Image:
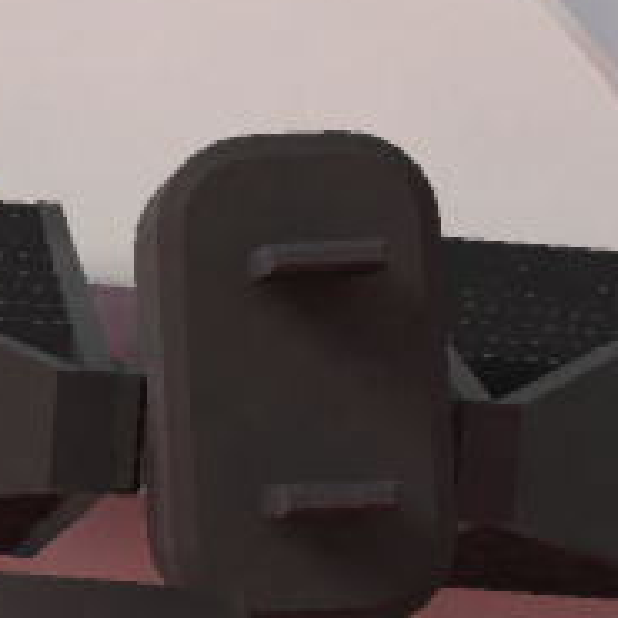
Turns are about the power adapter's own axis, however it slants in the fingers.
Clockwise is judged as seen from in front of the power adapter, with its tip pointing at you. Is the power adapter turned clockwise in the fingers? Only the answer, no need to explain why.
No
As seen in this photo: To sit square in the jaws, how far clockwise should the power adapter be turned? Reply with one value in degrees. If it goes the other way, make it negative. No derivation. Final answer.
7.2
